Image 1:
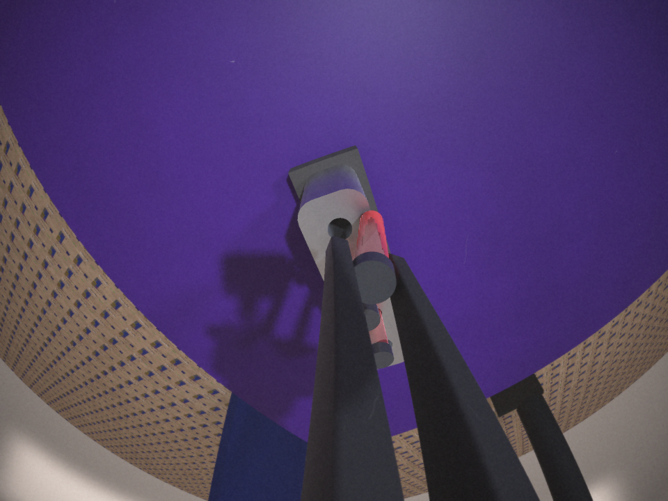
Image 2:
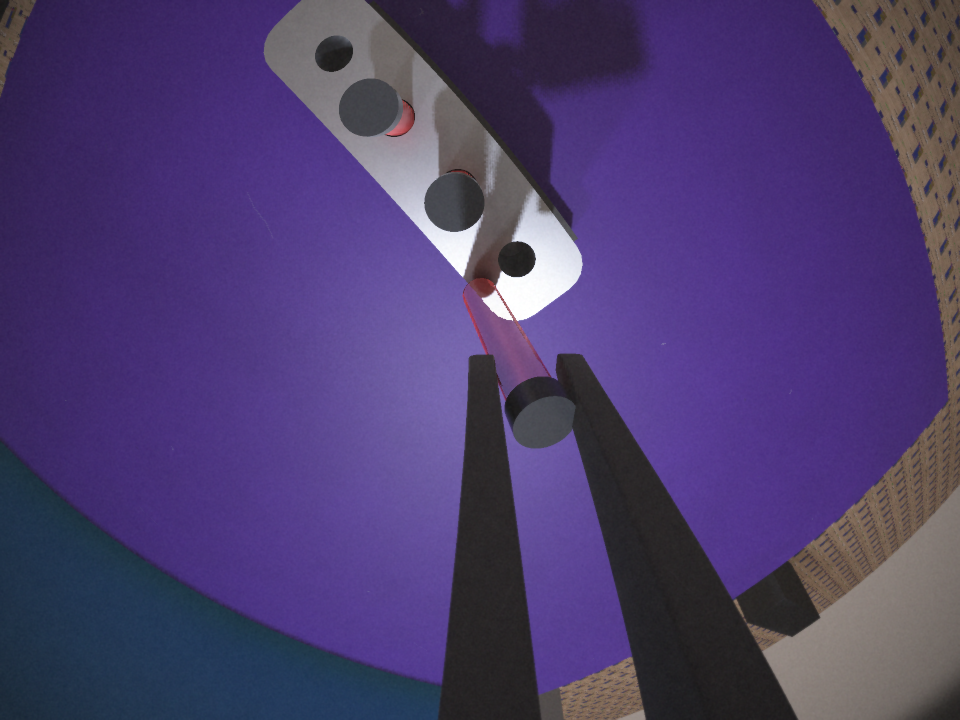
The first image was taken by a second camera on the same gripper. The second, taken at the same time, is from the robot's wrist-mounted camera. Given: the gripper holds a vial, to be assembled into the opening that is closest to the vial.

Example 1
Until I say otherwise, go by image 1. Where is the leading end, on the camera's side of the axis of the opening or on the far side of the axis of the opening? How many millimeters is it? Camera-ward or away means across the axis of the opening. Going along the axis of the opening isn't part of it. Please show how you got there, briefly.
Image 1: leading end at [371, 221], opening at [339, 229]
Image 2: leading end at [479, 293], opening at [517, 259]
Let g be the gap along the axis, d the offset away from image 1's camera, and s the offset to the right in image 1
s ≈ 14.7 mm
In image 1 it looks -2.1 mm out along the axis: 0.42 g + 0.9 d - 0.12 s = -2.1
In image 2 it looks 4.9 mm out along the axis: 0.28 g - 0.95 d + 0.16 s = 4.9
Solving: g = 3.0 mm, d = -1.8 mm
So: 1.8 mm to the camera's side

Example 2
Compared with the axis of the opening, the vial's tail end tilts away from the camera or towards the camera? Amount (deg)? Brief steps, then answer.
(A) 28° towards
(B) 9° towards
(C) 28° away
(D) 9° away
If it were straight, the vial would be seen about 24° from end-on
It's seen about 15° from end-on
Its tail end leans 24 - 15 = 9° towards the camera, so its leading end points away from the camera
So: B

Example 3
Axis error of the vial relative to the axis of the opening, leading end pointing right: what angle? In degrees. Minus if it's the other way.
6
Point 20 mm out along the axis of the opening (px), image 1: [342, 250]
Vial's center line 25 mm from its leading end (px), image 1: [371, 239]
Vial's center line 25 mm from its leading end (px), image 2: [500, 333]
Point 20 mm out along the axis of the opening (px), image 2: [525, 279]
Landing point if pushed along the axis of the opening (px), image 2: [479, 289]
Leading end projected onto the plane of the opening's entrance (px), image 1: [370, 218]
